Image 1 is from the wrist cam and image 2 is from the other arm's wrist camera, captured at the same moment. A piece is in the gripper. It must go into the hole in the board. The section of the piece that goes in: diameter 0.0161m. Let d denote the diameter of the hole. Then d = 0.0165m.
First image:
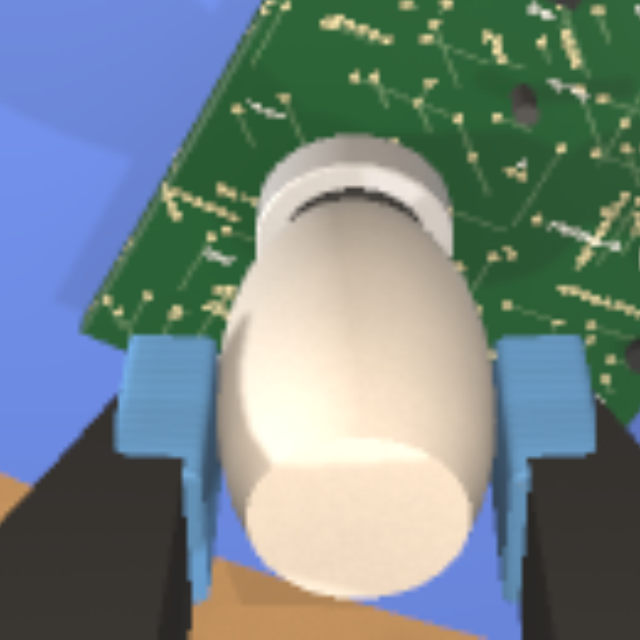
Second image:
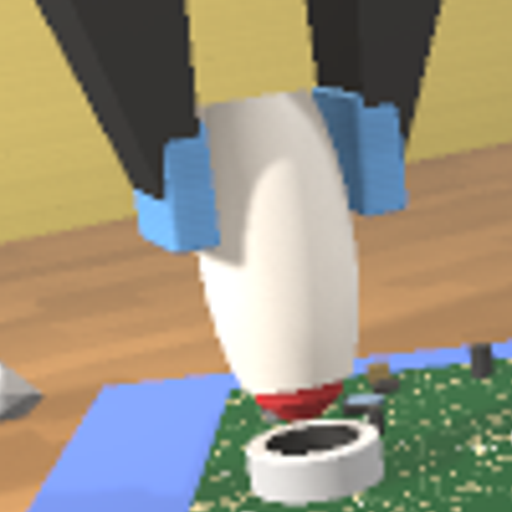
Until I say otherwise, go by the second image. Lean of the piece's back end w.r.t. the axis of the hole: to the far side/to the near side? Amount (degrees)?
5° to the far side
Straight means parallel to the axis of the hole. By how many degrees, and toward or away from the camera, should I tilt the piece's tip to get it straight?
5 degrees, away from the camera.
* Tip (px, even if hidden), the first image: (352, 245)
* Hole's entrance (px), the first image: (354, 246)
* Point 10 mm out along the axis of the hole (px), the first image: (354, 289)
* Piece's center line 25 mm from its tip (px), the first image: (354, 347)
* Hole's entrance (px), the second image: (312, 439)
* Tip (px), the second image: (303, 417)
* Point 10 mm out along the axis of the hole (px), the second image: (305, 386)
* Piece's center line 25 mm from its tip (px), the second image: (282, 282)
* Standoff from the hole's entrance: 4 mm
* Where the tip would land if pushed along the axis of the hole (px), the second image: (306, 436)
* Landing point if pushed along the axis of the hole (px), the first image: (352, 230)
